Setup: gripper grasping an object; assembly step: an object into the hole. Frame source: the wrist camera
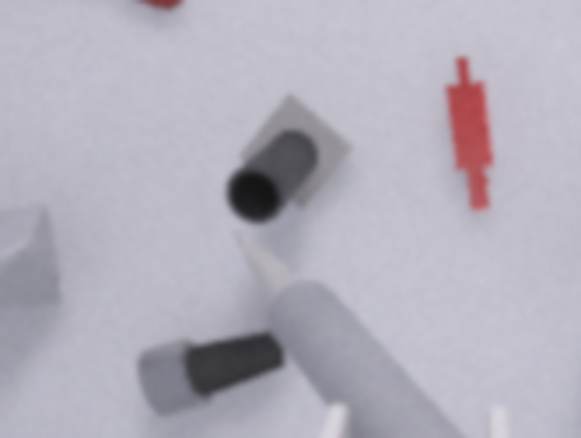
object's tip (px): (237, 232)
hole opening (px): (254, 195)
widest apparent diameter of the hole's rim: 51 px
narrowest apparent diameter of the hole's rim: 46 px
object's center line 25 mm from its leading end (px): (270, 272)
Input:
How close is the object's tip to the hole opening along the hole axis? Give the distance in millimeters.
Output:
Hard to tell at this size: roughly 0 to 11 mm. A closer look would help.
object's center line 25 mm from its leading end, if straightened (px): (212, 261)
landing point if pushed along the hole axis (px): (238, 232)
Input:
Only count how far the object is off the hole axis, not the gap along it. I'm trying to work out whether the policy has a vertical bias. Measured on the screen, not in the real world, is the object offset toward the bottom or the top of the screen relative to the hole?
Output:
Bottom
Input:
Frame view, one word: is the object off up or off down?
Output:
down
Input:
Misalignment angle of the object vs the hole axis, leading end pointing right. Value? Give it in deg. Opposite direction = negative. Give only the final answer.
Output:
-27
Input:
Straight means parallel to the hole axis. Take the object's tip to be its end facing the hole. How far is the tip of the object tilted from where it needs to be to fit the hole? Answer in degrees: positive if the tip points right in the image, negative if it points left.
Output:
-27°
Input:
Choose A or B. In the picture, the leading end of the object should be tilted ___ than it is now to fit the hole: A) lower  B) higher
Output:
A
